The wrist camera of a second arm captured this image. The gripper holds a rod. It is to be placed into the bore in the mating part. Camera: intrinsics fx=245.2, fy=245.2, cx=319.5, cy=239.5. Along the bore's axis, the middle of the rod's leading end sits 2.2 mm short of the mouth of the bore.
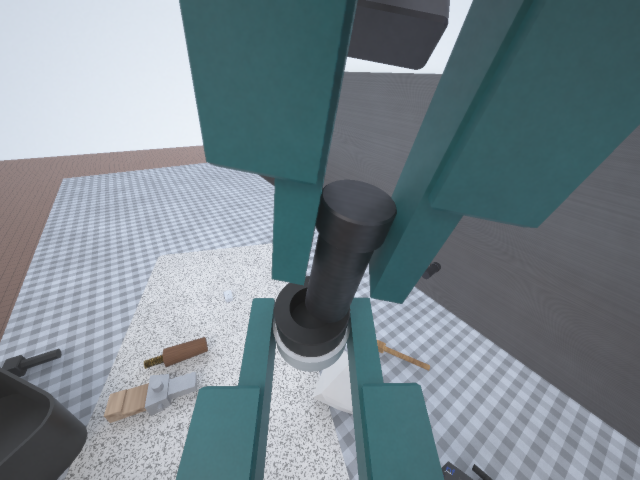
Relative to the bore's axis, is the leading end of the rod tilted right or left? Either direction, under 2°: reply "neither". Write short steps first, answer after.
Leading end at [327, 302]
30 mm back along its center line: [346, 240]
If it were straight, that would be at [333, 245]
The difference has a component of 12.4 px right
At about 3.75 px/mm, that's 12.4 / 3.75 = 3.3 mm
Its tail end leans asin(3.3 / 30) = 6° that way, so its leading end points left
Final answer: left
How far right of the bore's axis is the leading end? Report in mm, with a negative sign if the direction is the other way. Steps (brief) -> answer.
Leading end at [327, 302], bore at [312, 306]
Gap along the axis ≈ 2.2 mm
Pushed straight in, it lands at [326, 305]
Its miss has a component of 14.2 px right
Scale that way ≈ 2.79 px/mm
Offset = 14.2 / 2.79 = 5.1 mm
Final answer: 5.1
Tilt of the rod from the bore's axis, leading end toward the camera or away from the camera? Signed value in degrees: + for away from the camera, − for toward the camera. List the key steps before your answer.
Leading end at [327, 302]
30 mm back along its center line: [346, 240]
If it were straight, that would be at [333, 245]
The difference has a component of 6.2 px away from the camera
At about 2.75 px/mm, that's 6.2 / 2.75 = 2.3 mm
Its tail end leans asin(2.3 / 30) = 4° that way, so its leading end points toward the camera
Final answer: -4
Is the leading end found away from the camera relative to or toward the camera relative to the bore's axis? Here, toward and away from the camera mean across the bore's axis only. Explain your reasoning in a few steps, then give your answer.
Leading end at [327, 302], bore at [312, 306]
Gap along the axis ≈ 2.2 mm
Pushed straight in, it lands at [326, 305]
Its miss has a component of 2.4 px away from the camera
Scale that way ≈ 2.55 px/mm
Offset = 2.4 / 2.55 = 0.9 mm
Final answer: away
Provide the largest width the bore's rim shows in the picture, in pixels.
46
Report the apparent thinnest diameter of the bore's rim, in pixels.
42
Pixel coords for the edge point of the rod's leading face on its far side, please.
[327, 284]
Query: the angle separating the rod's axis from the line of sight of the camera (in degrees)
34
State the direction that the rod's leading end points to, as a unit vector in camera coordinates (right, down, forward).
[-0.15, 0.72, 0.67]
